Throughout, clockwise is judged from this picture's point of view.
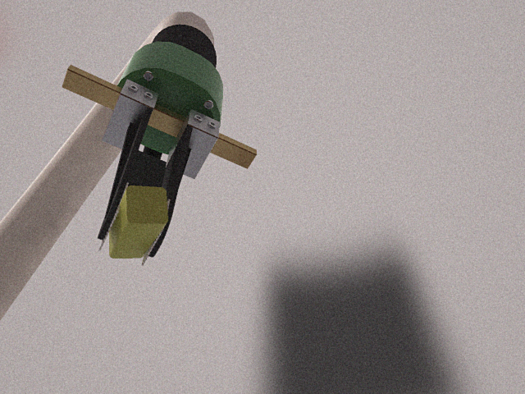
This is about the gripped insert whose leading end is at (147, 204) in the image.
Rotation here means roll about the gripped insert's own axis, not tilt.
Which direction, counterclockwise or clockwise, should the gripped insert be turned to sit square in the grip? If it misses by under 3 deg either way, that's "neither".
clockwise
